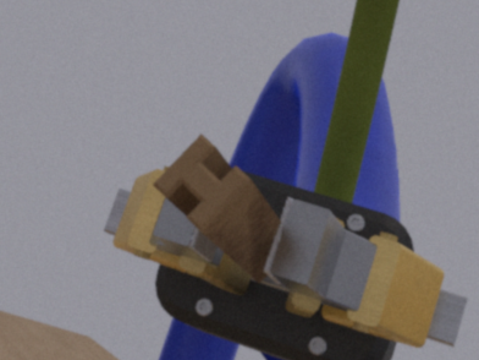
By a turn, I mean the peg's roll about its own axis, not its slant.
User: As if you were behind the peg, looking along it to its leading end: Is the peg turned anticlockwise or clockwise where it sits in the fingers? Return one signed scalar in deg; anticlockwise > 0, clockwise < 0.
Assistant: 25

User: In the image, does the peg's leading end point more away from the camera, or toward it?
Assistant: Toward

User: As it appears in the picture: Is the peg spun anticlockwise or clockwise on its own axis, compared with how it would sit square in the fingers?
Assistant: Clockwise
